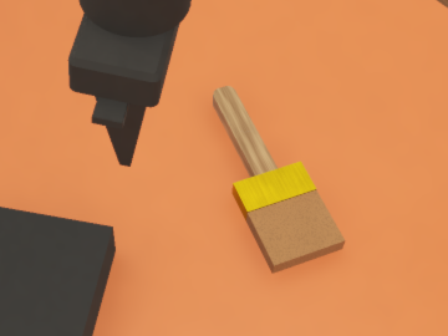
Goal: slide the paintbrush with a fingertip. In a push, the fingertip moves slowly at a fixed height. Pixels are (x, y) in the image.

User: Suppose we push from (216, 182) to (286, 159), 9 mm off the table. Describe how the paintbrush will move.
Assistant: It slides, and turns clockwise by about 25° (seen from above).
